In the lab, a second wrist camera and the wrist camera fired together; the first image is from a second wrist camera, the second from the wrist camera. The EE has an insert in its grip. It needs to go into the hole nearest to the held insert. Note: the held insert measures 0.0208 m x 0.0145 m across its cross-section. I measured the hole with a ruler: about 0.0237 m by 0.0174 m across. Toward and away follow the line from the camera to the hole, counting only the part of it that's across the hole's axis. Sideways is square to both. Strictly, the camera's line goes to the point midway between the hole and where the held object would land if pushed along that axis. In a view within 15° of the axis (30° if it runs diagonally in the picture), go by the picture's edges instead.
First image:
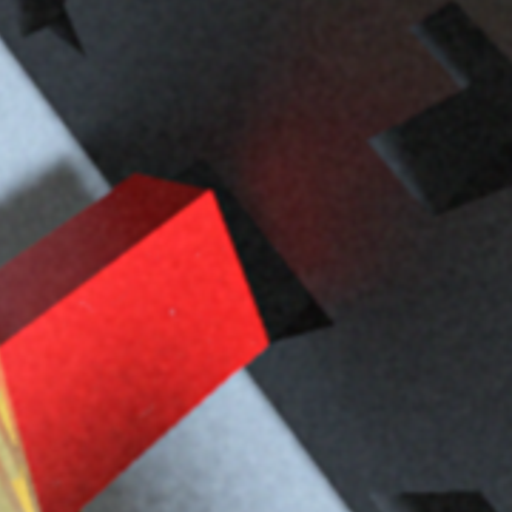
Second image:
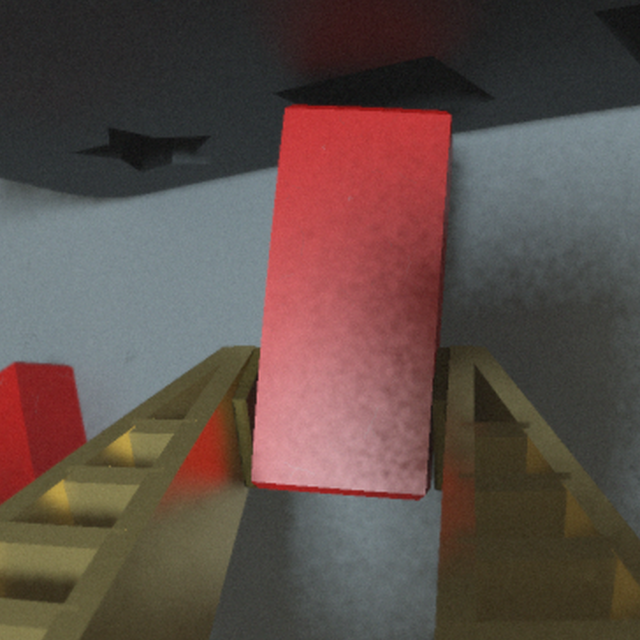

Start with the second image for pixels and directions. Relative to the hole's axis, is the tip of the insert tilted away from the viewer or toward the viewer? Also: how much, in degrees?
Away, 1 degree

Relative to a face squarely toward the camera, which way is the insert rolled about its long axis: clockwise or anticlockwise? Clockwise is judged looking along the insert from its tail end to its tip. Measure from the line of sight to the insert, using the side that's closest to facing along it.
Anticlockwise

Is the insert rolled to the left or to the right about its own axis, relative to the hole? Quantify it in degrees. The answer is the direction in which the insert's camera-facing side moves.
Right, 27 degrees

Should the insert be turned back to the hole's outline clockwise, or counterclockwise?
counterclockwise

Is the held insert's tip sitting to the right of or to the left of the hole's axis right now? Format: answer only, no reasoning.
Left

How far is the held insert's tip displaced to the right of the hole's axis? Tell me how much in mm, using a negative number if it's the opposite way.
-2

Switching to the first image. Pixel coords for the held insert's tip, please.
(202, 252)

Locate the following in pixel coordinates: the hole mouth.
(236, 253)

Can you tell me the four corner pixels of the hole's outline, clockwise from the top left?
(152, 191), (204, 156), (335, 325), (267, 344)

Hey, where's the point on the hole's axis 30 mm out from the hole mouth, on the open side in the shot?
(66, 407)

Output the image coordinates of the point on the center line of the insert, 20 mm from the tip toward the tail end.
(88, 342)

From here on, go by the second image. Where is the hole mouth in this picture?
(385, 95)

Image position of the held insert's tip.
(373, 124)

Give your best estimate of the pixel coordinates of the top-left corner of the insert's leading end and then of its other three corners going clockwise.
(292, 104), (445, 110), (447, 143), (309, 137)

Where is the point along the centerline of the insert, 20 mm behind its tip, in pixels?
(360, 274)

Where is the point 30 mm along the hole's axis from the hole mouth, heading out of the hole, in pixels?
(383, 325)

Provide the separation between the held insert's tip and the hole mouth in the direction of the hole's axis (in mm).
3 mm

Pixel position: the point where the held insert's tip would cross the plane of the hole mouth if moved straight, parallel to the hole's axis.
(373, 101)

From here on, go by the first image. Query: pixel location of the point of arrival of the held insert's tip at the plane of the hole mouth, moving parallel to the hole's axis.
(219, 237)

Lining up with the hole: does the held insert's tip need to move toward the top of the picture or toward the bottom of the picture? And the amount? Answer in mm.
Down, 3 mm

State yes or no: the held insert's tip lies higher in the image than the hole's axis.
Yes
